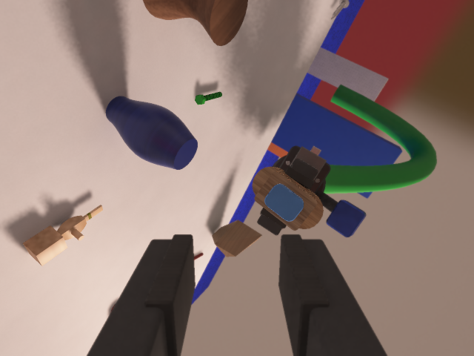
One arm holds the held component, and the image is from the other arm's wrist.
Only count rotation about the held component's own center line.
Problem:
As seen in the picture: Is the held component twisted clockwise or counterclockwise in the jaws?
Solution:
clockwise
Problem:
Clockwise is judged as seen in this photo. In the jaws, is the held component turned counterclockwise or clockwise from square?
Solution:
clockwise
